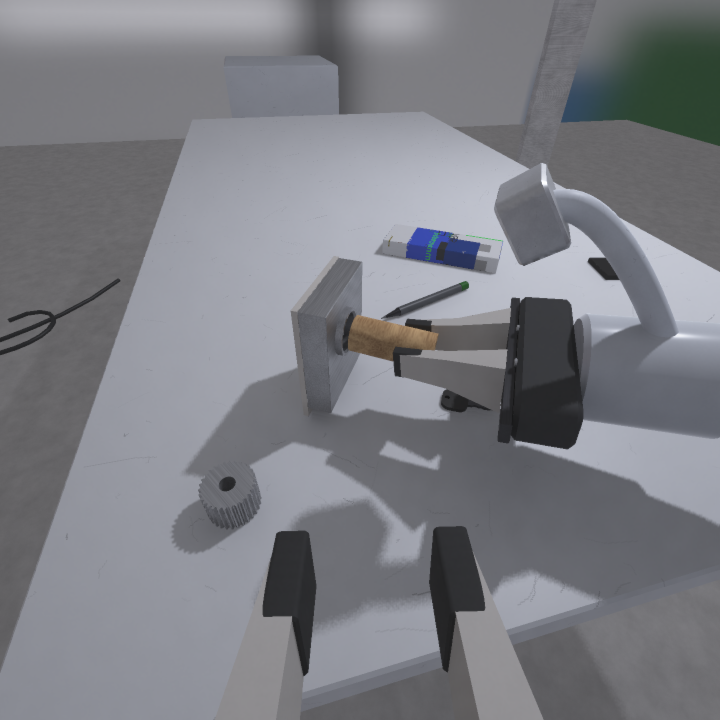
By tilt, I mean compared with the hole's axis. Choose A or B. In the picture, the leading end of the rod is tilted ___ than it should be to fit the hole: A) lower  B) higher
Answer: B

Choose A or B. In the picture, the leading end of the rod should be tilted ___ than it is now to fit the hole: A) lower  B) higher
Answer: A

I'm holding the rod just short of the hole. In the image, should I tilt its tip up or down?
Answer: Down
